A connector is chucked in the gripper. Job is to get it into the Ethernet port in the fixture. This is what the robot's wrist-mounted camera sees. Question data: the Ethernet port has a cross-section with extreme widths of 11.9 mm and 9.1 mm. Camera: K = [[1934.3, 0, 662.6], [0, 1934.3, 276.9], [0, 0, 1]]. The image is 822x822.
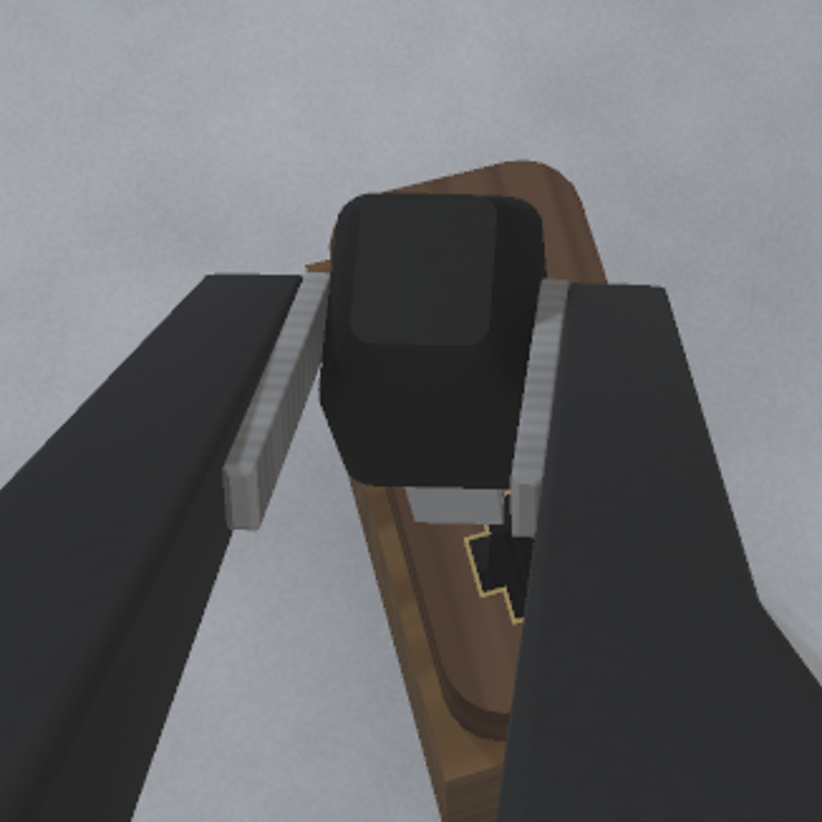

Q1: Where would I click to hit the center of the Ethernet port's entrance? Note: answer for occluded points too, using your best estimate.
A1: (532,550)

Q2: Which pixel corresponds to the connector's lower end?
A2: (464,452)

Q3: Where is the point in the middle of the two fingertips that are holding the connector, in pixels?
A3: (437,301)

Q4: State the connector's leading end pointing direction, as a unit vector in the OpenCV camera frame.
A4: [-0.02, 0.43, 0.90]

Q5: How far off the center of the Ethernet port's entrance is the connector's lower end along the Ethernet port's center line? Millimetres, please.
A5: Can't tell exactly when looking along the axis: probably 30 to 49 mm. A side view would help.

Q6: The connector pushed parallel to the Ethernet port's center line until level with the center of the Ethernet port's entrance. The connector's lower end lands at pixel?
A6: (461,559)

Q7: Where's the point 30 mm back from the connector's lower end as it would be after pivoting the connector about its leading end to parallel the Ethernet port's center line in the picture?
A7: (467,321)

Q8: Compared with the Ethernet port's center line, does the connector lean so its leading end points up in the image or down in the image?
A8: down

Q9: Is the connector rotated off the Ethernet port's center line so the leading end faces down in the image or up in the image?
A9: down

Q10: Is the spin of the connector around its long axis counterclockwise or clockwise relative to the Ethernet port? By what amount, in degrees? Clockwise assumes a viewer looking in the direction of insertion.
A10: clockwise, 19°

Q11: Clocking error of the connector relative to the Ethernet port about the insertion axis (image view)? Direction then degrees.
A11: CW 19 deg

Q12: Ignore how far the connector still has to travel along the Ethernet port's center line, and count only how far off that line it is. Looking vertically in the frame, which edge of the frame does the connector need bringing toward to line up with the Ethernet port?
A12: The top edge
